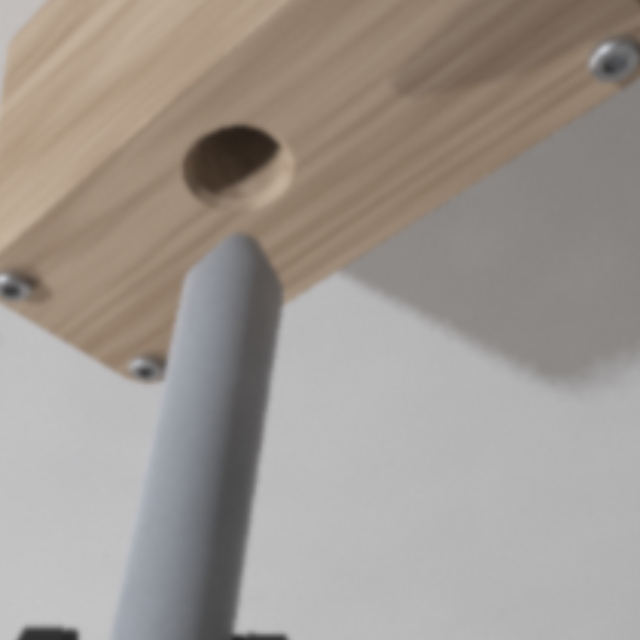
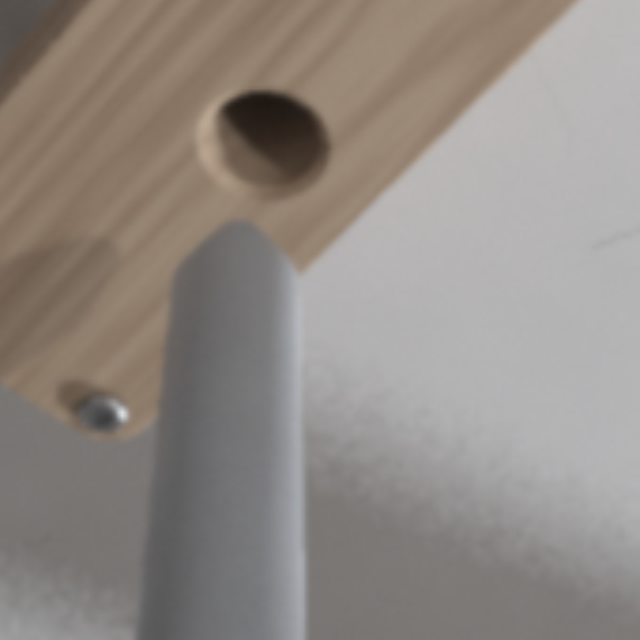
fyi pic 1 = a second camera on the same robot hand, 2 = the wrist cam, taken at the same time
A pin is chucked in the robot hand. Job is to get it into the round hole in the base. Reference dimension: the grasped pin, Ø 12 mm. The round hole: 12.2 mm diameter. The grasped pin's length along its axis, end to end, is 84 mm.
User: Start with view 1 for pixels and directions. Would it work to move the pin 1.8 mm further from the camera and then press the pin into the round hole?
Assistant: No. Swing the pin's tail end 7° to the right and 4° further from the camera, pivoting on its leading end. Then make that move, and guide it straight in.
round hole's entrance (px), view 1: (237, 169)
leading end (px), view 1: (241, 250)
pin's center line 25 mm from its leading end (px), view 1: (213, 405)
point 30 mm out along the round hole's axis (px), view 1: (238, 351)
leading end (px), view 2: (238, 241)
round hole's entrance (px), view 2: (263, 144)
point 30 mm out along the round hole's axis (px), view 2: (212, 312)
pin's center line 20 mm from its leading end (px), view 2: (231, 382)
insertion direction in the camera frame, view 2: [0.00, -0.45, 0.89]
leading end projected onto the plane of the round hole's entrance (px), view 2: (262, 159)
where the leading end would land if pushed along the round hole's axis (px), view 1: (240, 158)
